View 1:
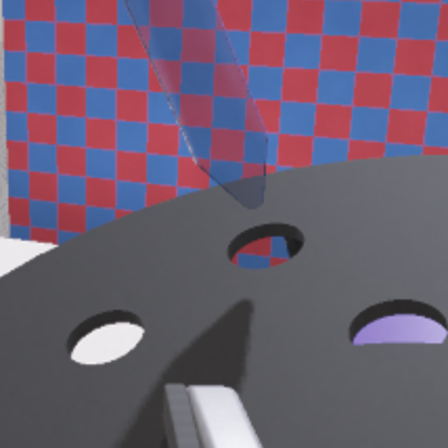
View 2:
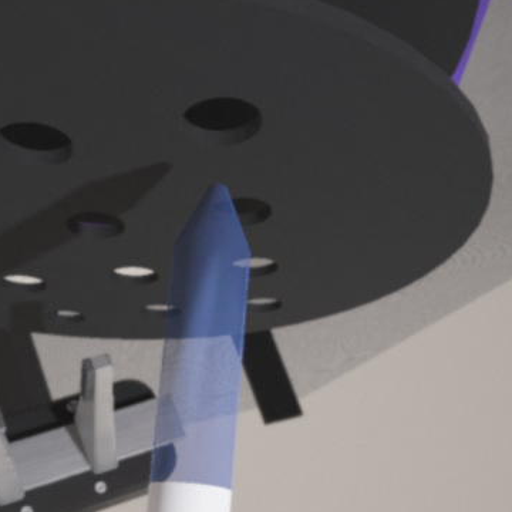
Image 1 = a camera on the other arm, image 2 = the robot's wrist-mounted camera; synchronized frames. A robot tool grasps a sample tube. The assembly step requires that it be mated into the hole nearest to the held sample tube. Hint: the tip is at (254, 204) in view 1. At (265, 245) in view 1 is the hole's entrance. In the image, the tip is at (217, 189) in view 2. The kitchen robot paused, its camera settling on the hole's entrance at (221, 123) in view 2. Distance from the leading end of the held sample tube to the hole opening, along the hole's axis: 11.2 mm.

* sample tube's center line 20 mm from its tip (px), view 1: (215, 112)
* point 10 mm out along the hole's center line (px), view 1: (253, 202)
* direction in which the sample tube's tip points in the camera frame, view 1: [0.43, 0.83, 0.36]
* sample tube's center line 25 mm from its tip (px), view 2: (205, 316)
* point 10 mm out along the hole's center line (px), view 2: (221, 175)
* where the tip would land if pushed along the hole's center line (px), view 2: (217, 132)
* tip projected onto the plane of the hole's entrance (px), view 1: (268, 252)
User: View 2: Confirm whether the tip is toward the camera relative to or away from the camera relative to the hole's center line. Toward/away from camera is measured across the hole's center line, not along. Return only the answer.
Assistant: away
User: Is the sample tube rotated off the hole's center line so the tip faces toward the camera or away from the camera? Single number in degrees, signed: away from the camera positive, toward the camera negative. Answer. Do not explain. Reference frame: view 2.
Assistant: 5
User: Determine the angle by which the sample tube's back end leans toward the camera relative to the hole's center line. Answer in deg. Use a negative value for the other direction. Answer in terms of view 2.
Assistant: 5
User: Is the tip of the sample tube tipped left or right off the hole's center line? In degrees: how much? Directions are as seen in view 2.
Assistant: 5 degrees right
